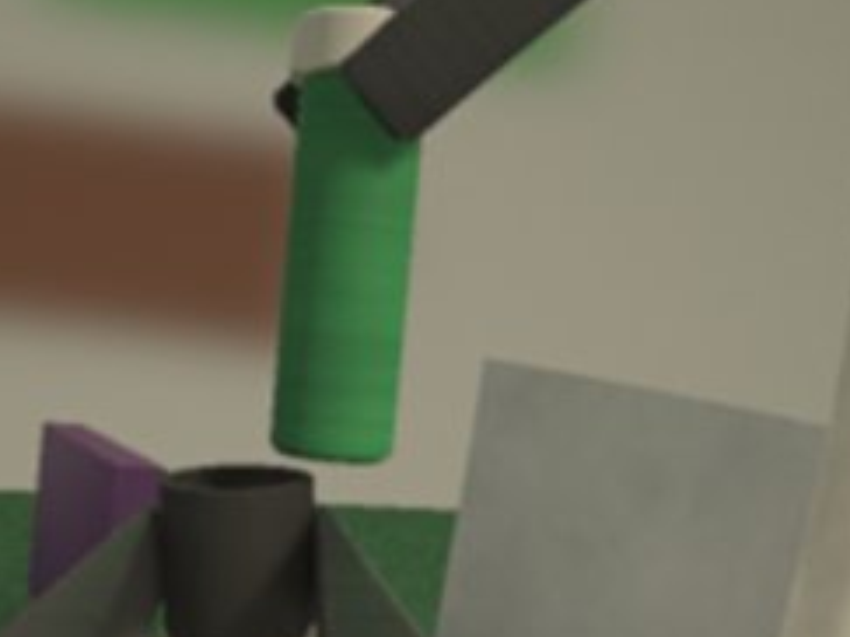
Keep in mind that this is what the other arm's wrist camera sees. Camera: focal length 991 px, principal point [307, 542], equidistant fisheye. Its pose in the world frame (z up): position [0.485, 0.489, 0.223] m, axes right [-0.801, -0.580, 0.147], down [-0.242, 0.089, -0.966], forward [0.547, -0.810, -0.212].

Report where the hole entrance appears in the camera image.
[235, 476]

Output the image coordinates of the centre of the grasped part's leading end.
[330, 456]

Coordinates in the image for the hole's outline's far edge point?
[238, 465]

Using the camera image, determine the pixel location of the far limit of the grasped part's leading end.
[327, 450]

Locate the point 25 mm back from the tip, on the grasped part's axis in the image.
[344, 296]

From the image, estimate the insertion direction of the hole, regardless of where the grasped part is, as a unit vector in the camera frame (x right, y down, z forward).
[0.00, 0.97, 0.24]

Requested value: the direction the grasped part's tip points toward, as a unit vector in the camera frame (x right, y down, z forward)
[-0.09, 0.97, 0.21]

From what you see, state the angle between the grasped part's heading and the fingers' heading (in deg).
40 degrees

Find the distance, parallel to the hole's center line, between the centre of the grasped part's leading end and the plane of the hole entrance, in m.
0.0022 m

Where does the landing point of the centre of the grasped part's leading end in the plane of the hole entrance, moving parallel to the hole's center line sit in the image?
[330, 470]

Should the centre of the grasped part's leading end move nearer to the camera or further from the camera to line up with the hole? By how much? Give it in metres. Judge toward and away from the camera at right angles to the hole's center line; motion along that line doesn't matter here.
Hard to tell from this view: somewhere between 0.0130 m nearer and 0.0000 m. I'd look again from closer, or from another side.

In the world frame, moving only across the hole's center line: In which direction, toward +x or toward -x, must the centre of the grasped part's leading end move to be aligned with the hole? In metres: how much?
+x, 0.0083 m

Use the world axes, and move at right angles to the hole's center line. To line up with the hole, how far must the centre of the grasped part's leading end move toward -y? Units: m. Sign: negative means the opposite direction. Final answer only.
-0.0128

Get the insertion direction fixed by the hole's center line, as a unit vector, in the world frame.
[-0.10, -0.11, -0.99]

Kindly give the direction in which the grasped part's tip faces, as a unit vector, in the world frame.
[-0.05, -0.03, -1.00]

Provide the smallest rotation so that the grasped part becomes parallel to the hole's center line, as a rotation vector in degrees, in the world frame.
[-5, 3, 0]

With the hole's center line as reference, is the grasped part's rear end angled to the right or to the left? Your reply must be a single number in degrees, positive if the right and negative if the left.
+5

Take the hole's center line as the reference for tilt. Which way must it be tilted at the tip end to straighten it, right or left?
right

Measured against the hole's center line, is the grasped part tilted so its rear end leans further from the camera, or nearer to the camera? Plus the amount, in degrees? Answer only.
Further, 2 degrees
